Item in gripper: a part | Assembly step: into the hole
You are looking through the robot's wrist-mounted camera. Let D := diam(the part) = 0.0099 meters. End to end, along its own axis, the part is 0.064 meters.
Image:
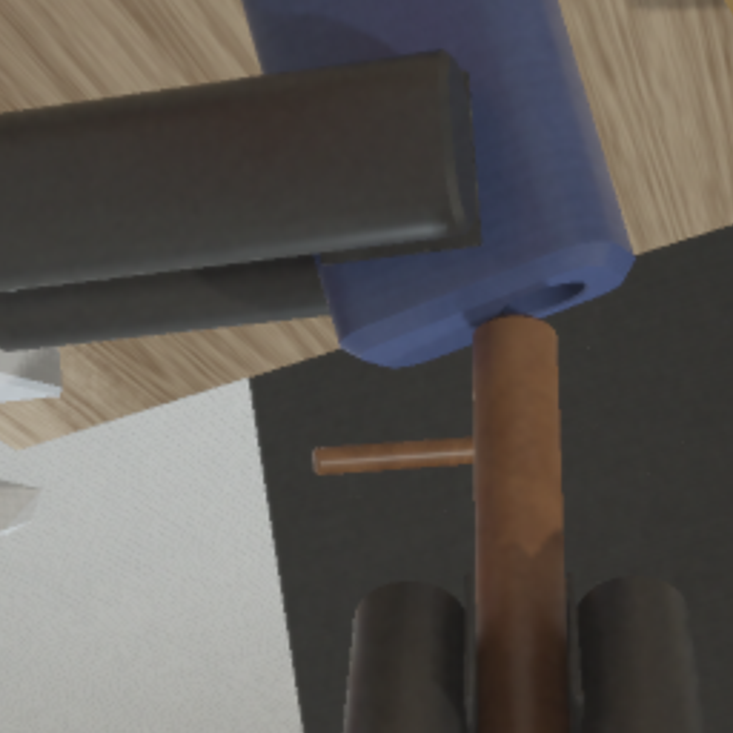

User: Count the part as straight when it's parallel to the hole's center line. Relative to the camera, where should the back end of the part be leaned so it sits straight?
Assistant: Away from the camera
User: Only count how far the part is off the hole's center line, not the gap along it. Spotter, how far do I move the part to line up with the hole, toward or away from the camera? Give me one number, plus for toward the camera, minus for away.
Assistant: +2.8 mm
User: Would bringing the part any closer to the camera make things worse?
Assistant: No
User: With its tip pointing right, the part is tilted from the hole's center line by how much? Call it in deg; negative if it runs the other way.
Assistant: 13
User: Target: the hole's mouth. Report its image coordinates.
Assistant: (544, 300)
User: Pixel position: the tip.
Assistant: (514, 329)
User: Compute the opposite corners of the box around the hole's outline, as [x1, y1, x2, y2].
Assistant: [502, 283, 586, 316]
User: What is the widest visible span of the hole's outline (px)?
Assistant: 88
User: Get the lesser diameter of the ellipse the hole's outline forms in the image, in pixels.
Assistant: 22
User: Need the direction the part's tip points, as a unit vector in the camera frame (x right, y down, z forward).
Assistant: [-0.02, -0.95, 0.31]
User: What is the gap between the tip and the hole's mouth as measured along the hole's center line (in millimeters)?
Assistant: 1.5
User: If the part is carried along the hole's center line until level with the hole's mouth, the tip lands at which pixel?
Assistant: (510, 317)
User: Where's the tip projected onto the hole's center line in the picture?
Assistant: (548, 313)
